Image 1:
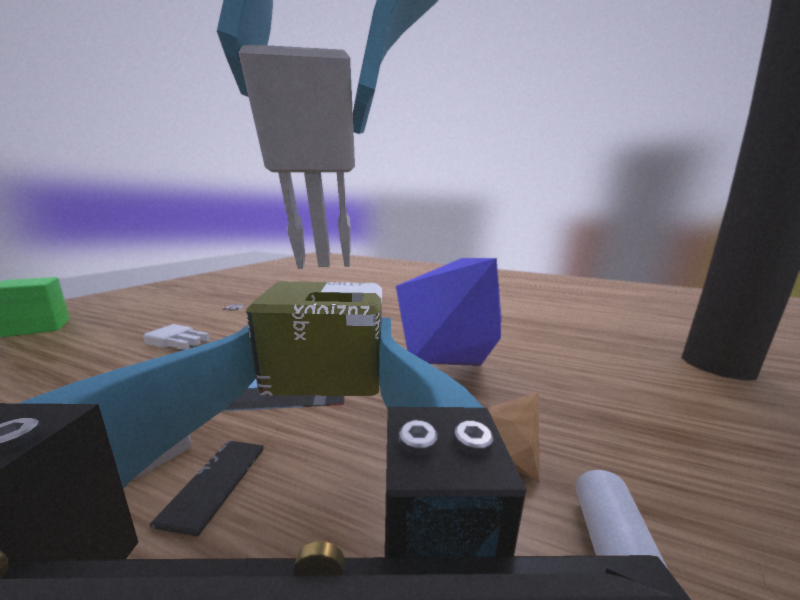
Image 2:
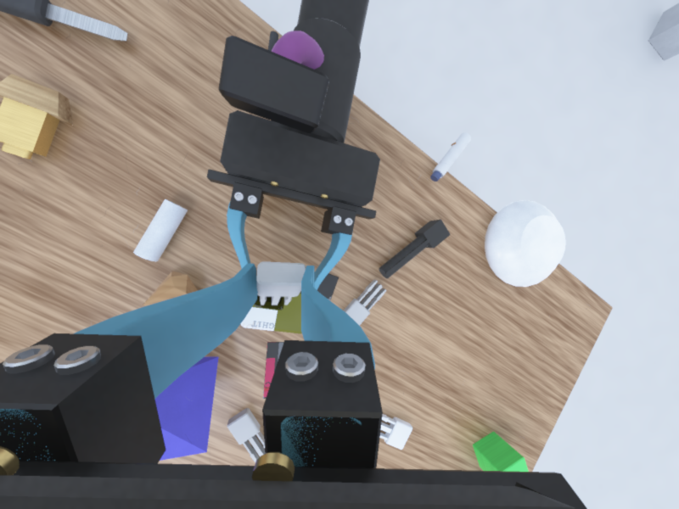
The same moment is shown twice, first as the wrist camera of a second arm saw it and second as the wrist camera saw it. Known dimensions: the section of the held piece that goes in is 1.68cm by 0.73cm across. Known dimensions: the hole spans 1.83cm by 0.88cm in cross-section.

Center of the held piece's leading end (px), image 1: (324,261)
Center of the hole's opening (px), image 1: (335,296)
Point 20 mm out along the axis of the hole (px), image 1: (332,235)
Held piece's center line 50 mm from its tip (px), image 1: (296,48)
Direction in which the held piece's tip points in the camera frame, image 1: [-0.05, 0.76, 0.65]
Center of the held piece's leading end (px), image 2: (274,298)
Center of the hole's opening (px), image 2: (269,301)
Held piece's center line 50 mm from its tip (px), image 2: (282,273)
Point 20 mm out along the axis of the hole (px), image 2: (269,307)
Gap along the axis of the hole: 13 mm
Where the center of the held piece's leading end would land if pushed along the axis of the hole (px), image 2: (274,295)
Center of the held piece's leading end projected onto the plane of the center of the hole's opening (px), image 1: (326,301)

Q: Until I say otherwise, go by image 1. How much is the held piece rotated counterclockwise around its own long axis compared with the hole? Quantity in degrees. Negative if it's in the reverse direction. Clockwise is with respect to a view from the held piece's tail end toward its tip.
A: 8

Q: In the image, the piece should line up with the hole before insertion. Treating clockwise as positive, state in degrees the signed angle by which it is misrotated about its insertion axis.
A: -8°

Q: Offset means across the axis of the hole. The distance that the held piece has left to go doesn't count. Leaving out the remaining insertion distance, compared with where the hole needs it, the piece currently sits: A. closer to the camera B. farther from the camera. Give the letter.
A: A

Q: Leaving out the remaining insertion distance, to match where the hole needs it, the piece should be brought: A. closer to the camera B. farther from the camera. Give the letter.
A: B

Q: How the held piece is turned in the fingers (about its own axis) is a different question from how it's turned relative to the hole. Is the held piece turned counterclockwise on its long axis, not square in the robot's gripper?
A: Yes

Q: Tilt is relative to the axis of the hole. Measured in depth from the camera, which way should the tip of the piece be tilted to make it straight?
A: Toward the camera

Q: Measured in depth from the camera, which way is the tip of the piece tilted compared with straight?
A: Away from the camera

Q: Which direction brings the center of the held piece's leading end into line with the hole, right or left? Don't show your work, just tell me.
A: Right

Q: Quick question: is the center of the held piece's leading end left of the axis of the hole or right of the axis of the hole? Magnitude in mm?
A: Left, 3 mm

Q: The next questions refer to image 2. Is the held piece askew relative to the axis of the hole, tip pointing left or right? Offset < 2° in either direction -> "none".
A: Left
